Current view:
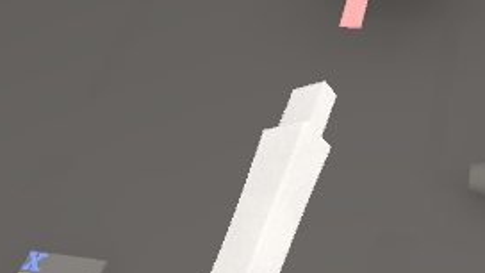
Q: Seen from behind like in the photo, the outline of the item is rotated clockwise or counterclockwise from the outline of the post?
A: counterclockwise
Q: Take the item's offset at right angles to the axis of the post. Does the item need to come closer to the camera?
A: Yes.
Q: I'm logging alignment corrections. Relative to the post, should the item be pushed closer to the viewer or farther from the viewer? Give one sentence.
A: It should be pushed closer to the viewer.
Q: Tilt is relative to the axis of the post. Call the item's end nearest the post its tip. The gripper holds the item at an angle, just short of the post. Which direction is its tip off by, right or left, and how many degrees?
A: Right, 4 degrees
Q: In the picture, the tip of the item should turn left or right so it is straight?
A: left
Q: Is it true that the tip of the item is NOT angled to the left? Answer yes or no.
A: yes
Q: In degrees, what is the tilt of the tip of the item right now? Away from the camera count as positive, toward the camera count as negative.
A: -4°
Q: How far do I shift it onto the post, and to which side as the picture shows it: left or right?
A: 4 mm to the right
